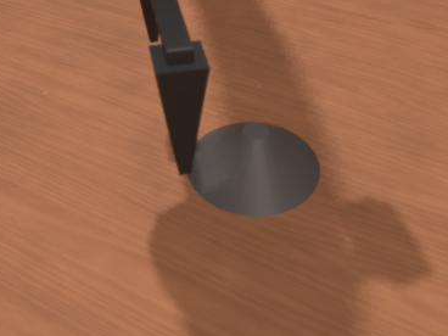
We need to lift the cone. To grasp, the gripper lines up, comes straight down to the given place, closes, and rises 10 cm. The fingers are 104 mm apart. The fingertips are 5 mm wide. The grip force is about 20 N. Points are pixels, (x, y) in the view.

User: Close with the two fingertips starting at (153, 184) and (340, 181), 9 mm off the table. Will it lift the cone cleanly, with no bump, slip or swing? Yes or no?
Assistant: No
